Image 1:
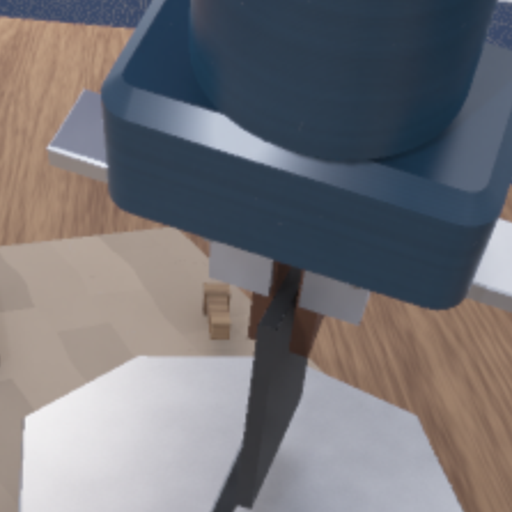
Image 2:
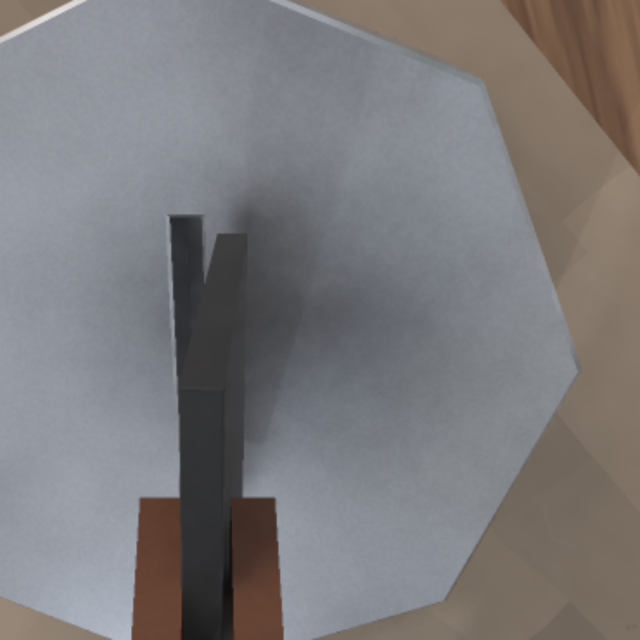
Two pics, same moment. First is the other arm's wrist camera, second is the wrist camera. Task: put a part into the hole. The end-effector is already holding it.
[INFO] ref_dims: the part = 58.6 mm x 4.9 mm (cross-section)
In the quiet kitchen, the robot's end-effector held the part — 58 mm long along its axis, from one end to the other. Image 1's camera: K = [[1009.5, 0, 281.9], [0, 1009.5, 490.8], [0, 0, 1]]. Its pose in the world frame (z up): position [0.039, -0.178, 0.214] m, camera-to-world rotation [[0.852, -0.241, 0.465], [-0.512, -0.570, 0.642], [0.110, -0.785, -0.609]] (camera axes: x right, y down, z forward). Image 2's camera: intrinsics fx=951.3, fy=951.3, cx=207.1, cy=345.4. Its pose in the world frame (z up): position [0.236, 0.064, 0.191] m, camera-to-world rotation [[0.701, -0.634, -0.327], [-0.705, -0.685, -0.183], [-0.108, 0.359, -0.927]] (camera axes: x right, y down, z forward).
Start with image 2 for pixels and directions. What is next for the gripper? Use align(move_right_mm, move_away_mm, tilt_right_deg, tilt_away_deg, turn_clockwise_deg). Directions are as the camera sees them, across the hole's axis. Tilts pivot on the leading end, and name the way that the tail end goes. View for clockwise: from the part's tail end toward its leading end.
align(-7.7, 2.5, -2, -2, -2)
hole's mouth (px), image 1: (241, 469)
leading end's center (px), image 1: (270, 447)
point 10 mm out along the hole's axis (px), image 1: (243, 442)
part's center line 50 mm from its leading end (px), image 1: (292, 300)
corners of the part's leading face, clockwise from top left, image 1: (287, 394), (301, 398), (251, 510), (234, 505)
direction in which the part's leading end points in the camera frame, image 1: [-0.13, 0.76, 0.64]
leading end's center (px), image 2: (230, 395)
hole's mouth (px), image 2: (191, 375)
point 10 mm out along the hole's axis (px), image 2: (184, 397)
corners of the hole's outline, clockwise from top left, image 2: (169, 217), (201, 217), (211, 515), (182, 514)
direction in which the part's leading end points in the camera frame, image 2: [0.08, -0.39, 0.92]
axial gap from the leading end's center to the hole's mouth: 9.8 mm
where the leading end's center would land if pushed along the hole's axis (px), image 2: (235, 373)
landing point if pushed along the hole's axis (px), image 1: (267, 474)
